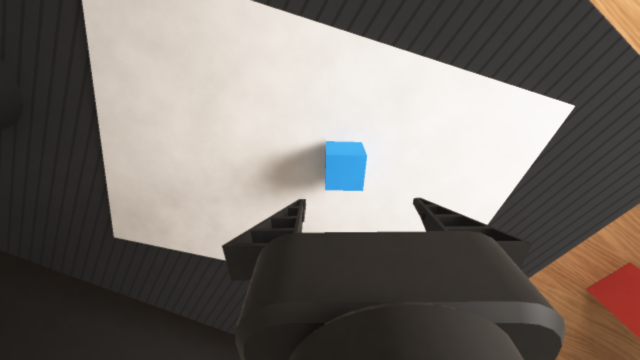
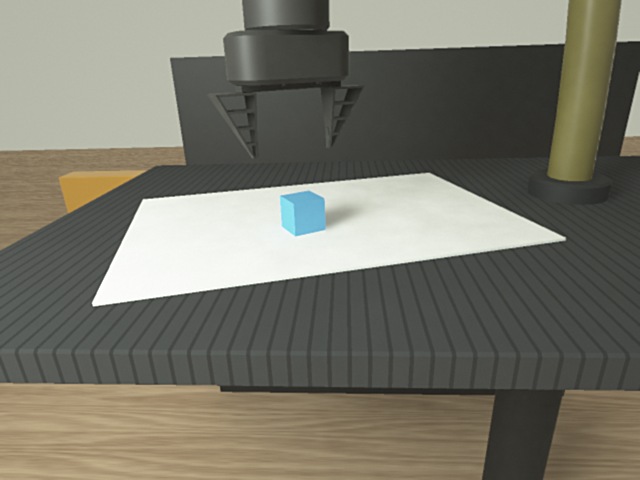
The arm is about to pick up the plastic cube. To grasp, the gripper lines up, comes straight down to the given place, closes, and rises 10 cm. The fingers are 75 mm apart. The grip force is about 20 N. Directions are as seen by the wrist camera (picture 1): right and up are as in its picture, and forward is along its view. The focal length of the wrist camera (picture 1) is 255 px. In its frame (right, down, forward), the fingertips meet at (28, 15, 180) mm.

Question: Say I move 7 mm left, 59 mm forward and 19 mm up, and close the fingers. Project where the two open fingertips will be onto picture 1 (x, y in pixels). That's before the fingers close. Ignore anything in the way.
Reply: (302, 176) and (382, 175)

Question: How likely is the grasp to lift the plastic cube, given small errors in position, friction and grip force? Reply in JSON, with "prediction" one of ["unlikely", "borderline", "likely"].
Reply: {"prediction": "likely"}

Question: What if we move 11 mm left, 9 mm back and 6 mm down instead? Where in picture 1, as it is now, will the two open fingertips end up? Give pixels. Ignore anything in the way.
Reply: (288, 212) and (400, 211)

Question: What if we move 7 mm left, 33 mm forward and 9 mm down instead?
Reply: (300, 209) and (390, 208)

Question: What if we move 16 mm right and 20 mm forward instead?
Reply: (328, 199) and (424, 198)

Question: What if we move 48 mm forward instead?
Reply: (309, 197) and (393, 196)
